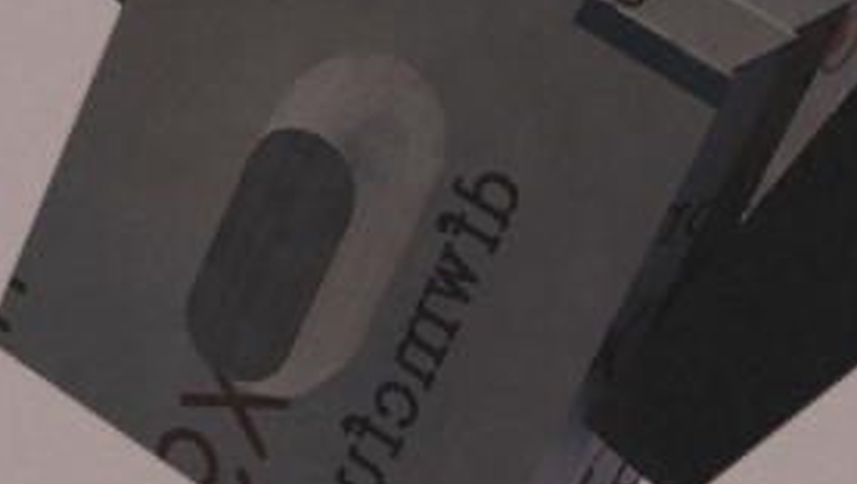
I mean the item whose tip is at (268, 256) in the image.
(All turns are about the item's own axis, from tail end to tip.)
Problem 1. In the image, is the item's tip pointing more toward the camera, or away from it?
Toward
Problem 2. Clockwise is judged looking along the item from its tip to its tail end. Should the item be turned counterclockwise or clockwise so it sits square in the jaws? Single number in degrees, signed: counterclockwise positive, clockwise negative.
-11
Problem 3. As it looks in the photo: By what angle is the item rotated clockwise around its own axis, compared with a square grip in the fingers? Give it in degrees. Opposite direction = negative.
-11
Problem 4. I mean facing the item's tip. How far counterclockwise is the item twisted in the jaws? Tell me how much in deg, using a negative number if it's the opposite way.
11
